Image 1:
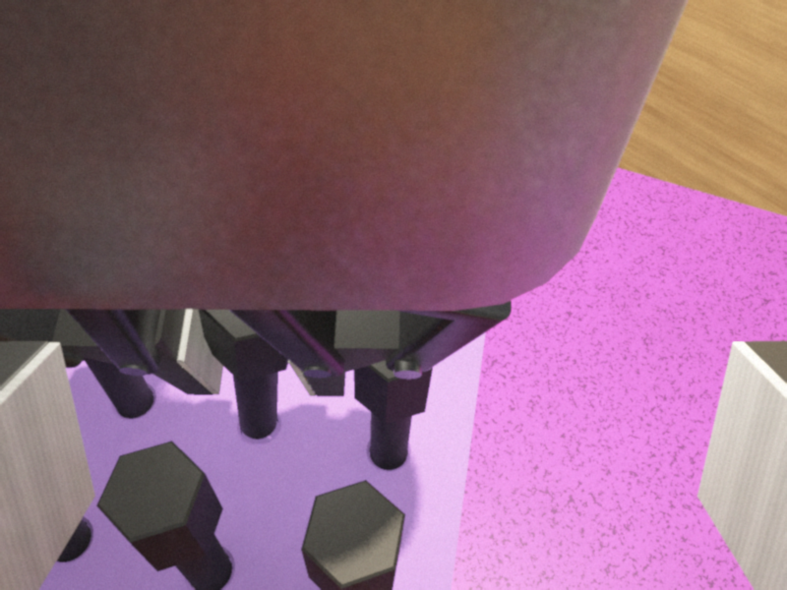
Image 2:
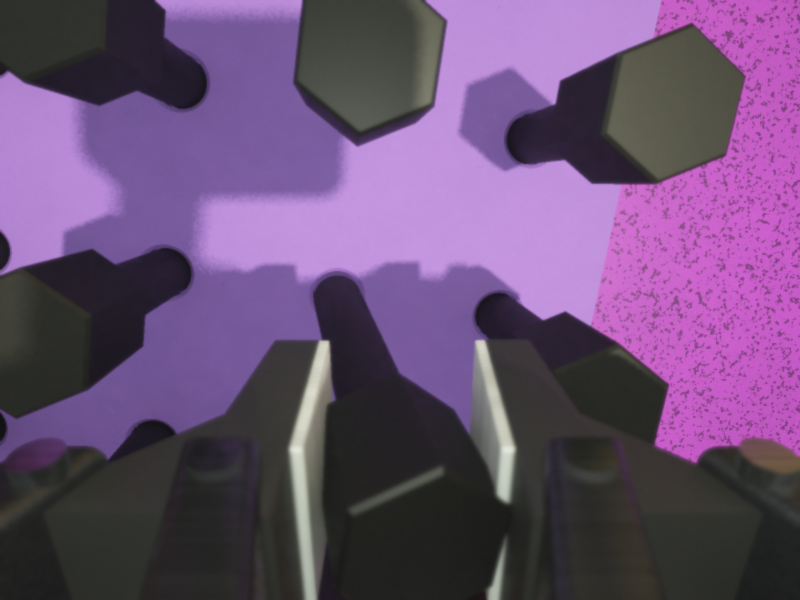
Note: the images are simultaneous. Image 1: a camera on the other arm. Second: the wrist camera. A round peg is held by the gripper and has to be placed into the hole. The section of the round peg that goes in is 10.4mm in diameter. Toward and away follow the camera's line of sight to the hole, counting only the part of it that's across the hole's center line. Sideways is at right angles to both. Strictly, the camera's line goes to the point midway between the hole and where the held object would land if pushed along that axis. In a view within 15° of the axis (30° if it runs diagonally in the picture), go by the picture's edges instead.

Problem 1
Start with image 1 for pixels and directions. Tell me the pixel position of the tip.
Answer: (258, 421)

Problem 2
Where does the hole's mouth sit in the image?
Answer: (259, 425)

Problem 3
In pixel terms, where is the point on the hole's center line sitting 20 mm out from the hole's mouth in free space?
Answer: (249, 391)

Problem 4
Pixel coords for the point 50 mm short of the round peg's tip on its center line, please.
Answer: (254, 350)

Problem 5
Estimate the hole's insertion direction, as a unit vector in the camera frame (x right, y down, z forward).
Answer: [-0.04, 0.59, 0.81]

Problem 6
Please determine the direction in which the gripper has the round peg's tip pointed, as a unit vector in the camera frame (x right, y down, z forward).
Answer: [-0.16, 0.46, 0.87]

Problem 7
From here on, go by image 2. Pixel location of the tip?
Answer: (337, 298)

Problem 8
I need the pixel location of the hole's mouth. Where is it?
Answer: (337, 295)

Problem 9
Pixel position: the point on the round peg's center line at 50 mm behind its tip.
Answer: (378, 416)

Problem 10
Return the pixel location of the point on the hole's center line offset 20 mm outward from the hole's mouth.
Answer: (334, 316)

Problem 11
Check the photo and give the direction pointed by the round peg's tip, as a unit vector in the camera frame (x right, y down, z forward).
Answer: [-0.21, -0.33, 0.92]

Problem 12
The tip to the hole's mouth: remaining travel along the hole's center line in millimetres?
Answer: 3 mm

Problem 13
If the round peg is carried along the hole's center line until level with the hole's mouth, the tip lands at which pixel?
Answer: (337, 295)

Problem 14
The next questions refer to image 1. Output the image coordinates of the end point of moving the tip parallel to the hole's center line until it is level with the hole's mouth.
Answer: (259, 425)

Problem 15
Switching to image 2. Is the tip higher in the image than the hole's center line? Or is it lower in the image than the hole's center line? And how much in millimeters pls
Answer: 0 mm

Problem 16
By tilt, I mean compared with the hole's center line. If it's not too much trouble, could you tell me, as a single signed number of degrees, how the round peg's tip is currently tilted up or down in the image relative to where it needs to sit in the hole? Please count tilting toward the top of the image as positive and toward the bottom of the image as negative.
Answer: +8°

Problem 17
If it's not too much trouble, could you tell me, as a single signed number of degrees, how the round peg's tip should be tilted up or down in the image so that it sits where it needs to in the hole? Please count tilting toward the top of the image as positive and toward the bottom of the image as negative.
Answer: -8°

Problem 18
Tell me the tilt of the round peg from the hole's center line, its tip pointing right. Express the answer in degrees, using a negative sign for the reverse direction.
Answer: -8
